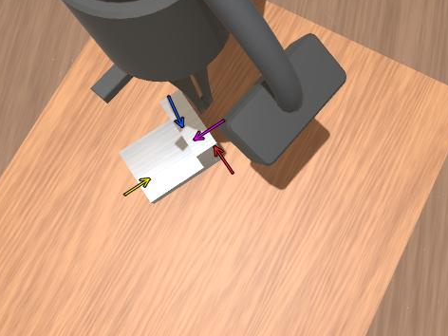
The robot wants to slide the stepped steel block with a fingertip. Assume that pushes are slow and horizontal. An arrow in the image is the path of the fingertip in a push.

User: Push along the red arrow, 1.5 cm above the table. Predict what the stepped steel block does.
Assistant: It slides, and turns counterclockwise by about 10° (seen from above).
